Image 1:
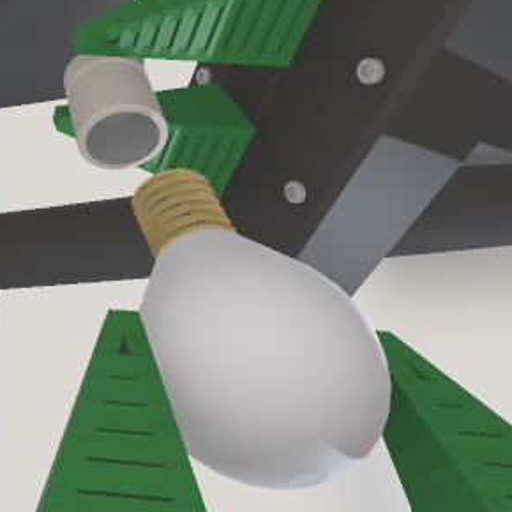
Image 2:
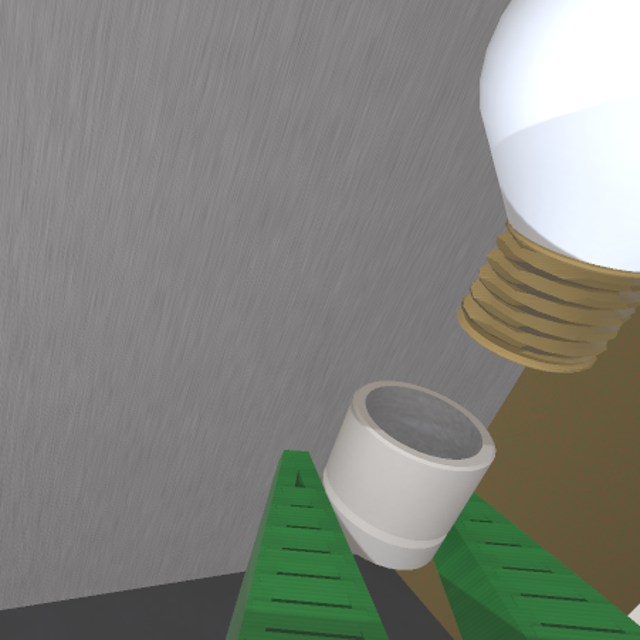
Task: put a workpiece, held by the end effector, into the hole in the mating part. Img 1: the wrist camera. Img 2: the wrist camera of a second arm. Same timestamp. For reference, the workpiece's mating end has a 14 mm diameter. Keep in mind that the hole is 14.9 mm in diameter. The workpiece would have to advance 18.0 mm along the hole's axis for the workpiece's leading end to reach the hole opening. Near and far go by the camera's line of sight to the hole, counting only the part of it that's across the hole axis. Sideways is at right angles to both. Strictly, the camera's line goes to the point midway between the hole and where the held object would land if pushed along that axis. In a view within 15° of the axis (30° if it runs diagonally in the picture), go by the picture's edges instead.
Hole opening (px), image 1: (122, 139)
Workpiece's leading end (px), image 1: (168, 193)
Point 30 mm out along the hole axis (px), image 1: (158, 256)
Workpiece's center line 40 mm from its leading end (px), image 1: (276, 415)
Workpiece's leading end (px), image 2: (519, 335)
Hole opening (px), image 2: (421, 419)
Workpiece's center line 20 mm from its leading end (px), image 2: (623, 184)
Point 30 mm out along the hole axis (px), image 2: (514, 231)
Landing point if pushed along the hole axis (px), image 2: (459, 441)
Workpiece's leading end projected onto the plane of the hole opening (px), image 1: (145, 129)
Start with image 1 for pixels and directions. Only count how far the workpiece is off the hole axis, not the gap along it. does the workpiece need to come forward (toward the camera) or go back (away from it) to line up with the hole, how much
back, 1.1 mm
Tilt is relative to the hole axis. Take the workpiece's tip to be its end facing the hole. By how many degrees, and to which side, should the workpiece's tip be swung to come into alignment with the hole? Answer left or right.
4.9 degrees, right
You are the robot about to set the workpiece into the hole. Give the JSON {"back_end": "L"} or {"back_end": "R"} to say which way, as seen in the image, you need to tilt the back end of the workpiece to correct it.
{"back_end": "L"}
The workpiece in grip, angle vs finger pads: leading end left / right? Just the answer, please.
Left
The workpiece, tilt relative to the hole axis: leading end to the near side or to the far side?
Near side
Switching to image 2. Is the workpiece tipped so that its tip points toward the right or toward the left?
Its tip points toward the left.
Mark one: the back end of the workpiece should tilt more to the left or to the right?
left
